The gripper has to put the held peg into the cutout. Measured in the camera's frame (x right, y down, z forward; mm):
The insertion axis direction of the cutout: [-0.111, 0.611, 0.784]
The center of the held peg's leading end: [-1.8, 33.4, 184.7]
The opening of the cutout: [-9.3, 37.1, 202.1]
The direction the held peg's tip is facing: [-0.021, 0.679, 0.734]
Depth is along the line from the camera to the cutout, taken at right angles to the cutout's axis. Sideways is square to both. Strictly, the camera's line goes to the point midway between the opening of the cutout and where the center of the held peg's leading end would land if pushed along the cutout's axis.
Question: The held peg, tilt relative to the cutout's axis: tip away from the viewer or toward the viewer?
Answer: toward
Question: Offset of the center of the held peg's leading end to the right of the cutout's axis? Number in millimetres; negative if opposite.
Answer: 7
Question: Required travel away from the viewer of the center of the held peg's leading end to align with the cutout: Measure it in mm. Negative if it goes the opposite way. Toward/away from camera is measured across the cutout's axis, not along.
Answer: 7
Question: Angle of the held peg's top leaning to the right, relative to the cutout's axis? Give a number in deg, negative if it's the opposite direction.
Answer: -6
